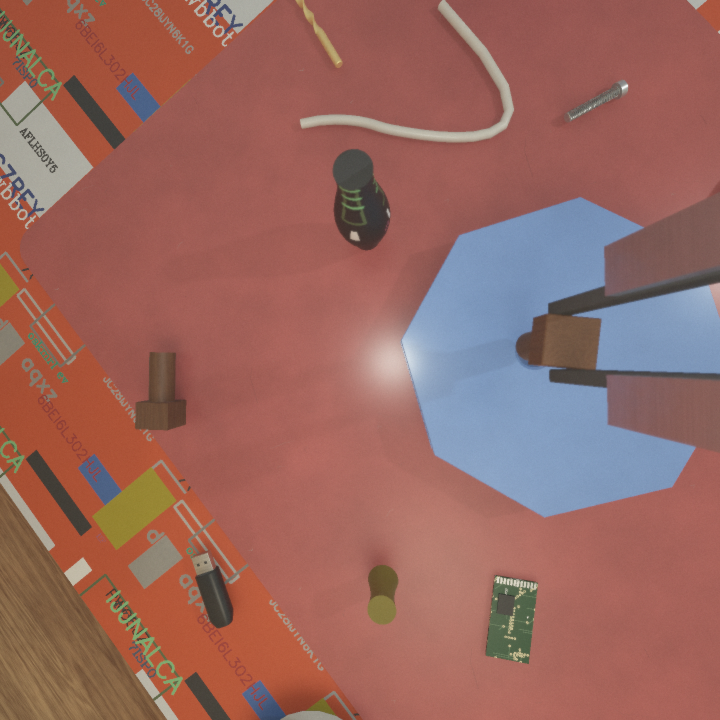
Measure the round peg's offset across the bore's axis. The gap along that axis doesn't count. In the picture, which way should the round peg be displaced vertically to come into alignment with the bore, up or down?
Down

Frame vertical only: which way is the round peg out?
Toward the top

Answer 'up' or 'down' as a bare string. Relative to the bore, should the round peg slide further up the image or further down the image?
down

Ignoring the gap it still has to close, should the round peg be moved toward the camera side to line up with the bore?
No

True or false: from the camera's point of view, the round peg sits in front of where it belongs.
True

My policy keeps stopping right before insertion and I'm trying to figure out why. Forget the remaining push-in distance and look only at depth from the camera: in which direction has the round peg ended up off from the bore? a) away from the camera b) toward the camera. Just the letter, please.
b
